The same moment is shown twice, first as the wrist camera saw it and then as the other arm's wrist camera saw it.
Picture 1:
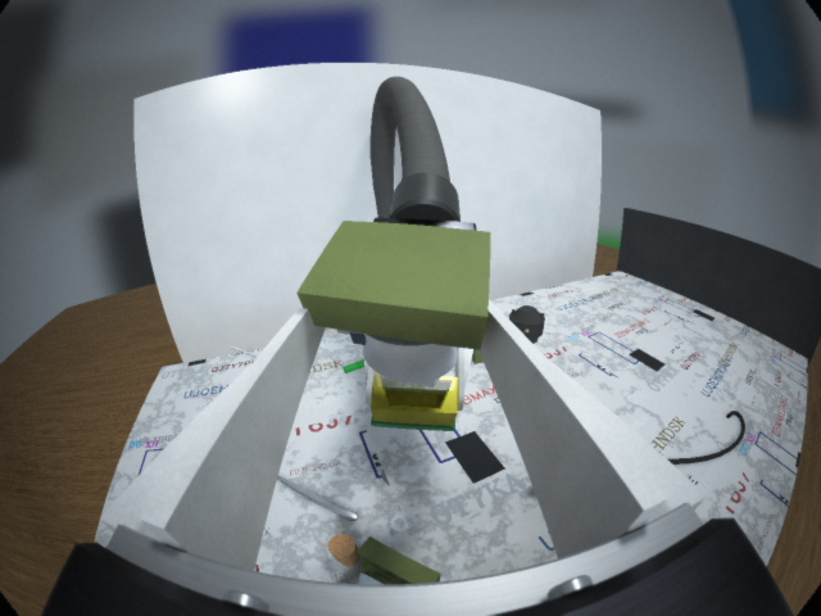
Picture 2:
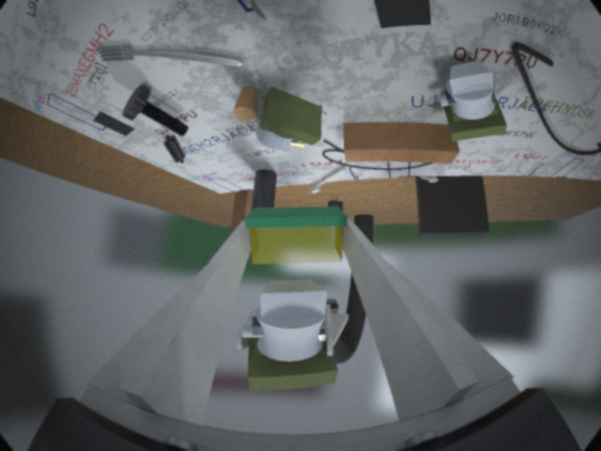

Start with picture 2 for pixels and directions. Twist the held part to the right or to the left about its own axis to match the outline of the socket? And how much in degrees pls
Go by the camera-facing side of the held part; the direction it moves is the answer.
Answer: 8° left
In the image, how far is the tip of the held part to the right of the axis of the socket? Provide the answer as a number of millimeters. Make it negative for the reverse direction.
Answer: -3
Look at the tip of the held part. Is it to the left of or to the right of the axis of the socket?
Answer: left
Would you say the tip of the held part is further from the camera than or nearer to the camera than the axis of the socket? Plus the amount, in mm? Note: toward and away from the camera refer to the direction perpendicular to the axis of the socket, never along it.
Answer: 3 mm nearer
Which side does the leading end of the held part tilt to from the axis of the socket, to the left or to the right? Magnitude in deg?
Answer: 4° right
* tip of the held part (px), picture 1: (411, 371)
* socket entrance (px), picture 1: (415, 392)
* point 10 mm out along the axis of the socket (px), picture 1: (415, 384)
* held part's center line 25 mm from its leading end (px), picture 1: (408, 342)
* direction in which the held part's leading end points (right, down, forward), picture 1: [0.05, 0.68, 0.73]
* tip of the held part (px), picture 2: (292, 286)
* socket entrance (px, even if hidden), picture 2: (296, 255)
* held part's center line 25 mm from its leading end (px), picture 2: (291, 319)
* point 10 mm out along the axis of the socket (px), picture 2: (297, 271)
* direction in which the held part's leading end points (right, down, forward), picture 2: [0.05, -0.97, -0.23]
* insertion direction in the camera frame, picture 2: [-0.02, -0.97, -0.23]
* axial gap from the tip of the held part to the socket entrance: 18 mm
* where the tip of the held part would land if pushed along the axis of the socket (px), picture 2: (291, 257)
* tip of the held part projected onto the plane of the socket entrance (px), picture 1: (410, 387)
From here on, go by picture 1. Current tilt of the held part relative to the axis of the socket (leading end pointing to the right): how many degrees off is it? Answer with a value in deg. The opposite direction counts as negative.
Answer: 4
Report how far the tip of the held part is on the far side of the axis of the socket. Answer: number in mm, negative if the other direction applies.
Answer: 3
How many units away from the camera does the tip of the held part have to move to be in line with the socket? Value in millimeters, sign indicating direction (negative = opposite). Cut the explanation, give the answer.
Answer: -3
